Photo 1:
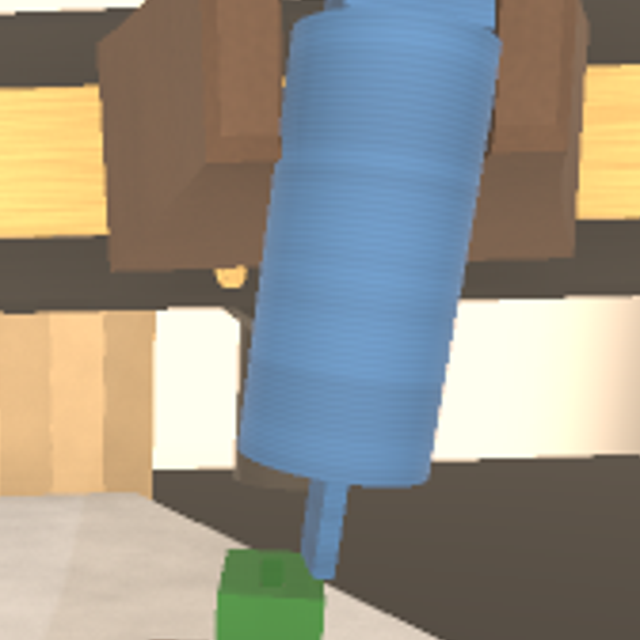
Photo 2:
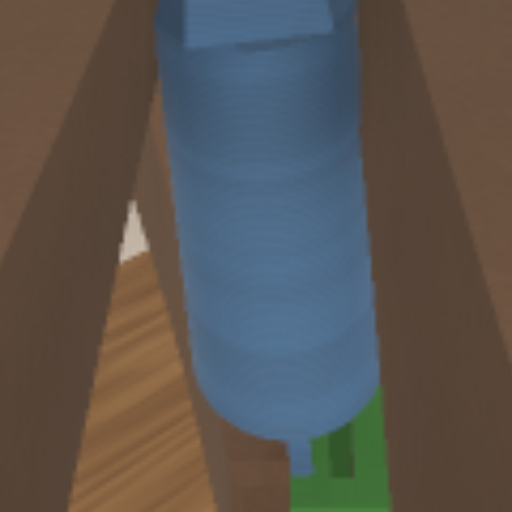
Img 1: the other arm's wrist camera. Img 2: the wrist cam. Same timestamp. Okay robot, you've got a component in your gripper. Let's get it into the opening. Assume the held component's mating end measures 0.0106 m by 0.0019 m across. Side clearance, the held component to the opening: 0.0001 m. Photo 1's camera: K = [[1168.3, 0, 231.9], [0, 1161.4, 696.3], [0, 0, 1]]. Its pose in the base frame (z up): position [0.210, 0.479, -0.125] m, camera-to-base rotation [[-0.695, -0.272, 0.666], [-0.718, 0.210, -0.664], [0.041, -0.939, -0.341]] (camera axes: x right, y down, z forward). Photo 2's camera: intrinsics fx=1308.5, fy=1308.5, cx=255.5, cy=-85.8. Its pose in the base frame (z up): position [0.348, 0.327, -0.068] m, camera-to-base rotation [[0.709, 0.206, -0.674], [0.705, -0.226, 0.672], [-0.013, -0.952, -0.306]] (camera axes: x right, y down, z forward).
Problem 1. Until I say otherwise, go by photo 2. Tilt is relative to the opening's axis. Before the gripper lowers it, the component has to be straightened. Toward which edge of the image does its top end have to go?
Right
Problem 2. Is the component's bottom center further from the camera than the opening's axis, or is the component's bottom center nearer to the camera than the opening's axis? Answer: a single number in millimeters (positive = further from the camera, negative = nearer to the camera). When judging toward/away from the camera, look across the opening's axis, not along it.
-1
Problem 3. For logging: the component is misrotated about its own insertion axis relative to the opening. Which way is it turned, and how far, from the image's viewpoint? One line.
counterclockwise 5 degrees
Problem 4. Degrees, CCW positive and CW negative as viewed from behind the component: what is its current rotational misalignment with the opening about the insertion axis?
5°
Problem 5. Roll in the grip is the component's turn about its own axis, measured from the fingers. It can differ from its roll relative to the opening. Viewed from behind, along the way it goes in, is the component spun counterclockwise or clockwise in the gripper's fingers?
counterclockwise
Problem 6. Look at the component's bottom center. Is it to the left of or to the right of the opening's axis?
left
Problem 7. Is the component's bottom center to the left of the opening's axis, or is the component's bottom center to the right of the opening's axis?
left
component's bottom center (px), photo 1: (315, 565)
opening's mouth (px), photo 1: (272, 572)
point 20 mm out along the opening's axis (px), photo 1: (285, 346)
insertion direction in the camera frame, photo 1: [-0.05, 0.94, 0.34]
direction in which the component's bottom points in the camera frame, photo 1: [-0.12, 0.93, 0.34]
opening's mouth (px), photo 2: (340, 435)
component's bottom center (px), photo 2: (296, 436)
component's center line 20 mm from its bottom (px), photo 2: (277, 243)
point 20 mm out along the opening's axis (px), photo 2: (340, 243)
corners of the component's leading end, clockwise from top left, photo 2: (282, 401), (301, 399), (312, 474), (292, 476)
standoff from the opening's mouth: 1 mm
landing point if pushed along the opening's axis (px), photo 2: (296, 442)
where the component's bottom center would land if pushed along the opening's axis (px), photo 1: (315, 572)
